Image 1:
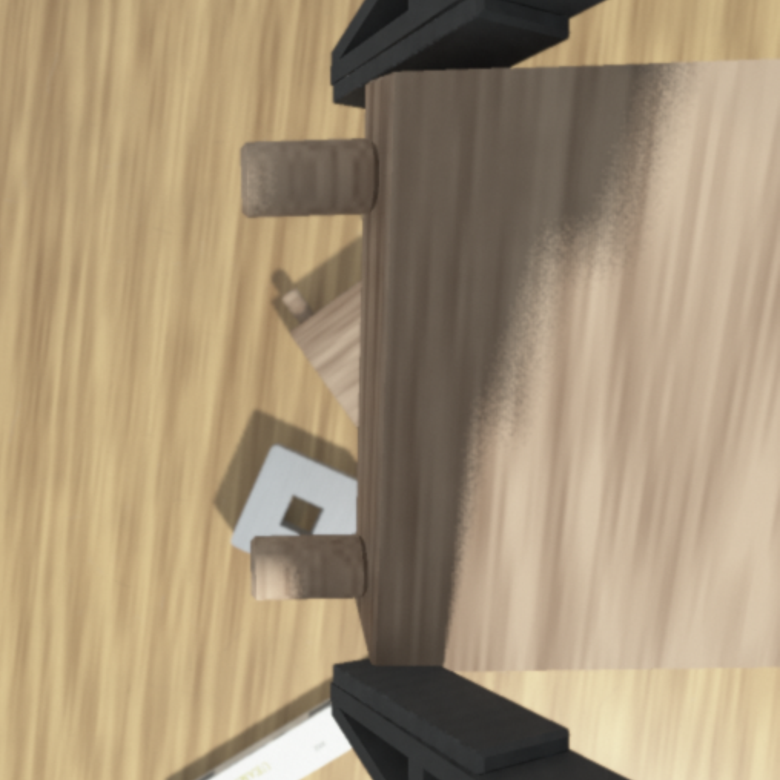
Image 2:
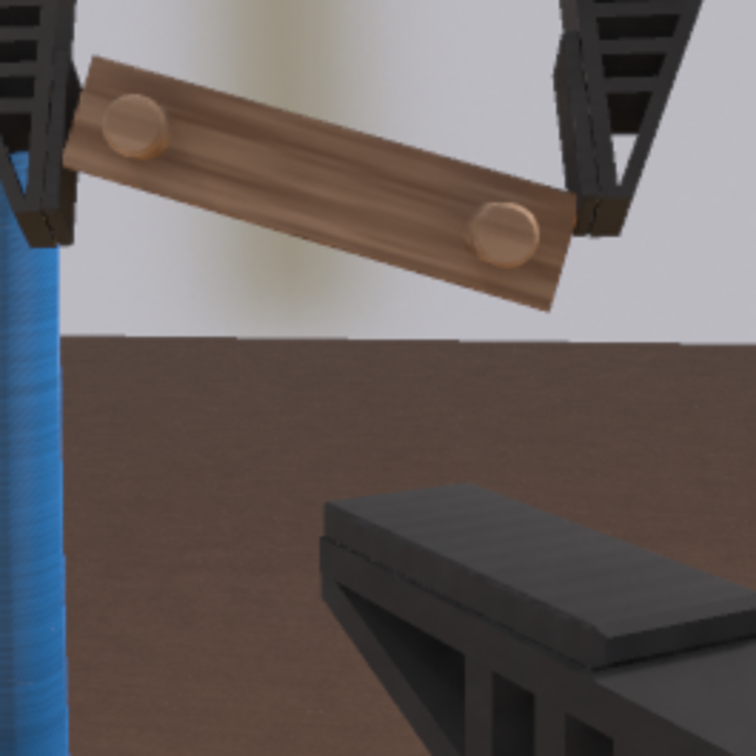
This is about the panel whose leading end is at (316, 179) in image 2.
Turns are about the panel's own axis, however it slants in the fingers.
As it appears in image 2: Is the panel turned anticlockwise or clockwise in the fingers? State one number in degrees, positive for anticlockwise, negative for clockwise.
-18.0
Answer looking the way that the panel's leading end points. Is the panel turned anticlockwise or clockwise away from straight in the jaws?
anticlockwise
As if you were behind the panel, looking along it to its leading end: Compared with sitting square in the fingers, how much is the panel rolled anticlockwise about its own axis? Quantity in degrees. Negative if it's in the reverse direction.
18.0
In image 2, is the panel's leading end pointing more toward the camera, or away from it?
toward
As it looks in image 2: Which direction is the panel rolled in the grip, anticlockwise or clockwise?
clockwise
